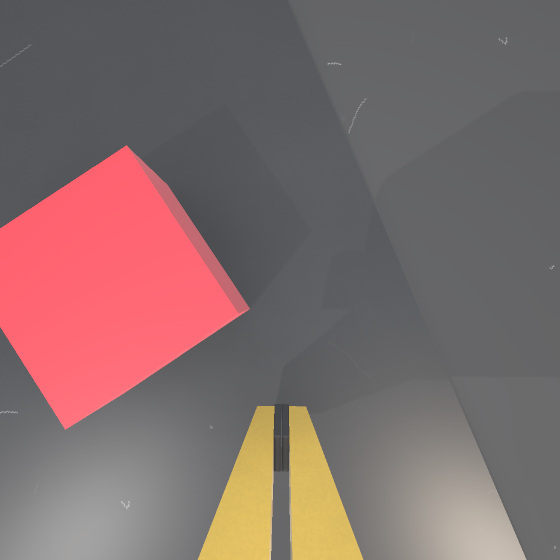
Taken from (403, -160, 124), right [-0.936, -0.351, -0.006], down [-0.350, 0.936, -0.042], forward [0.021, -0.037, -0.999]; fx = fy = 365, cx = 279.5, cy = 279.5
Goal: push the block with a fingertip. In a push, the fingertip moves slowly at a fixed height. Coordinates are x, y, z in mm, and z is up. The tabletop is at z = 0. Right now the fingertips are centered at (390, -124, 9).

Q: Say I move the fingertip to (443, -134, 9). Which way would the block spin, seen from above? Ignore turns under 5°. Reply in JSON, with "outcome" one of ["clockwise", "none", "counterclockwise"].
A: {"outcome": "clockwise"}

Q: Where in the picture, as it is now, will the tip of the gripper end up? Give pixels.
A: (134, 328)

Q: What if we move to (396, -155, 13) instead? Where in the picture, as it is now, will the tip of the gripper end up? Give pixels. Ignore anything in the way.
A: (296, 320)
